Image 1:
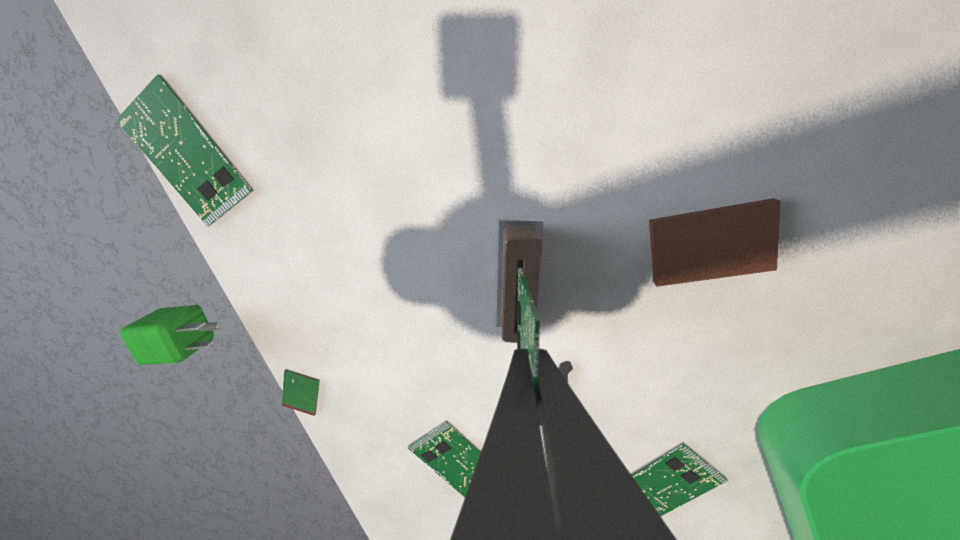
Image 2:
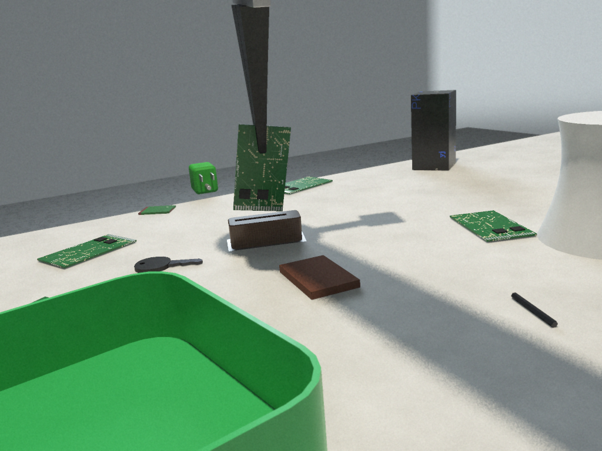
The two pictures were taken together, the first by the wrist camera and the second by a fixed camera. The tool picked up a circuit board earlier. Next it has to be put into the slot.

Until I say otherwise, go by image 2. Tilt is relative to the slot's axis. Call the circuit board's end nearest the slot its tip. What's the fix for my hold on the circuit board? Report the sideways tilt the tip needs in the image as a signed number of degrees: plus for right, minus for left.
9°

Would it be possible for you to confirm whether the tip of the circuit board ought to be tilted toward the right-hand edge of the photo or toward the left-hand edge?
It ought to be tilted toward the right-hand edge.

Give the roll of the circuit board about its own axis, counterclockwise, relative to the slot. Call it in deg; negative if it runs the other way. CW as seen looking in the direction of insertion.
+2

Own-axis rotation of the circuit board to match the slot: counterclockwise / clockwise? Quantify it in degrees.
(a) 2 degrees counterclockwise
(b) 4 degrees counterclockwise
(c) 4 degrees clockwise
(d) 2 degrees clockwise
d
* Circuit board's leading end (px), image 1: (519, 307)
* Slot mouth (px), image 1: (518, 298)
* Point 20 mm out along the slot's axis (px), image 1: (521, 319)
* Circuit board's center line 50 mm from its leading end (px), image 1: (530, 355)
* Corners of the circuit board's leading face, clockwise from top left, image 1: (518, 268), (521, 268), (520, 345), (517, 345)
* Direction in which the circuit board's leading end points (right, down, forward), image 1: [0.03, -0.23, 0.97]
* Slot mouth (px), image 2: (260, 217)
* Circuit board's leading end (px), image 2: (258, 210)
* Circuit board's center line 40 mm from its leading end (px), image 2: (262, 161)
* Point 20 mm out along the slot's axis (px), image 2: (258, 193)
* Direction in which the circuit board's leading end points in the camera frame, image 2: [-0.11, 0.92, 0.37]
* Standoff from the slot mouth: 0.0061 m
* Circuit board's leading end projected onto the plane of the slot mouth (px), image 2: (258, 217)
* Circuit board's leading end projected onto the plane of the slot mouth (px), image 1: (518, 301)
